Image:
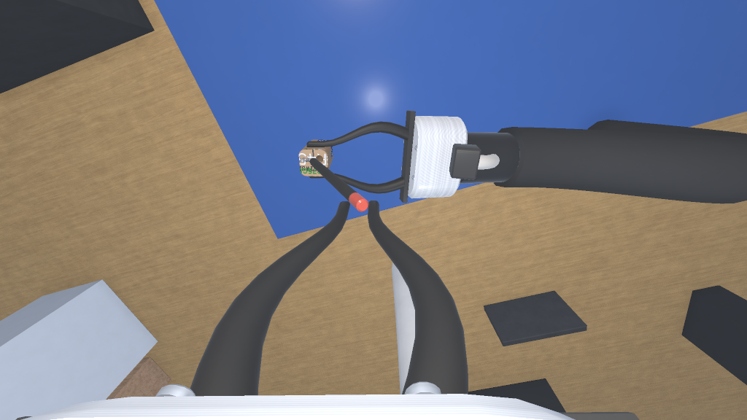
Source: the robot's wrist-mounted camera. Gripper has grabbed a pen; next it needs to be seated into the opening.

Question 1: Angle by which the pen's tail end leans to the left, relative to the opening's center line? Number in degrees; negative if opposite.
-21

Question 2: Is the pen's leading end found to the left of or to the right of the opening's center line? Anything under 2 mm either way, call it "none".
Left

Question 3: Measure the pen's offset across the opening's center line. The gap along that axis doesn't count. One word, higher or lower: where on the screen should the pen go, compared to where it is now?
lower

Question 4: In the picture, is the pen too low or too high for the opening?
It's too high in the picture.

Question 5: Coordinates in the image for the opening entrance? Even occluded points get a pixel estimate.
(319, 159)

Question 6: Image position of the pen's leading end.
(310, 158)

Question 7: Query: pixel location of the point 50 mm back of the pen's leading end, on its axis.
(322, 170)

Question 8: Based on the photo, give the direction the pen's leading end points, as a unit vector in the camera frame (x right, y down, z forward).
[-0.42, -0.36, 0.83]

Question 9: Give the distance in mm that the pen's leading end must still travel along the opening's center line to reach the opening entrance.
Unclear when looking along the axis: probably 0 to 25 mm. A side view would settle it.

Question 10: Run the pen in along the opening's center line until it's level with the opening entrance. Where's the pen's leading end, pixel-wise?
(312, 156)

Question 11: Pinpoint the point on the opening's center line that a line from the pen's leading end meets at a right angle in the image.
(317, 161)
